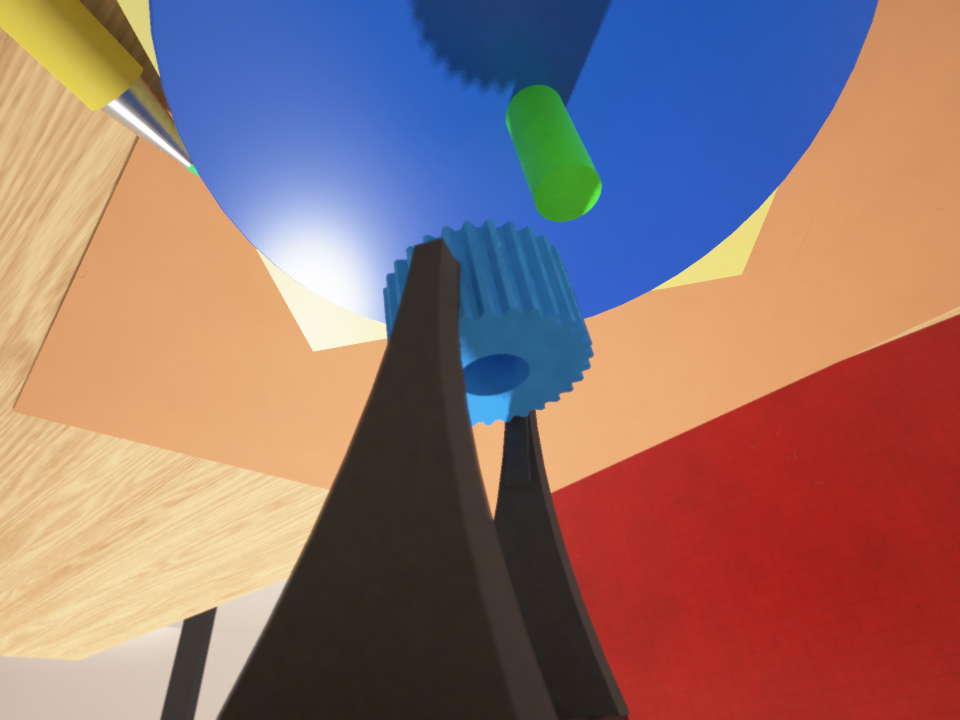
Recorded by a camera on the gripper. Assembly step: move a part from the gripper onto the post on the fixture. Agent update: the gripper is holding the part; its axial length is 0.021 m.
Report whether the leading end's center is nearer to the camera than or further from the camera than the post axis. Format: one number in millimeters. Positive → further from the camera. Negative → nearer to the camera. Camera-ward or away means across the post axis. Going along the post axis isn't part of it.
10.5

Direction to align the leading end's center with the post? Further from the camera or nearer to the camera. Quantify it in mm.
10.5 mm nearer

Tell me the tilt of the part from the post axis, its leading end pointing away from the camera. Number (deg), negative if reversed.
-2

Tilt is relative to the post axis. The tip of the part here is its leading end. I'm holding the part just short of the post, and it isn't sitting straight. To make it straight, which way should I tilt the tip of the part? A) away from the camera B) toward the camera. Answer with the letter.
A

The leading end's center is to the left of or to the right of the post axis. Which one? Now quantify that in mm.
23.4 mm left

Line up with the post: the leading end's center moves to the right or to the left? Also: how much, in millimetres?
23.4 mm right

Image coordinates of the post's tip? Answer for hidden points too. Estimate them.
[567, 194]

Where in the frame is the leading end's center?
[475, 291]

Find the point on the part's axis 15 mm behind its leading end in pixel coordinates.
[487, 348]

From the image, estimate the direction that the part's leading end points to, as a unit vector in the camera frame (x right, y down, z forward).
[-0.17, -0.80, 0.57]

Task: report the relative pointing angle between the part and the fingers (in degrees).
10

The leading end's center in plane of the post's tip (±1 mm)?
no

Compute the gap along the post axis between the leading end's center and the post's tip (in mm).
7.3

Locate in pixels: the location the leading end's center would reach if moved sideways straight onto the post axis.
[577, 217]

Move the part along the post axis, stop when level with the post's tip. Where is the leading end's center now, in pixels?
[470, 267]

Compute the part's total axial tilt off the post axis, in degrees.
2
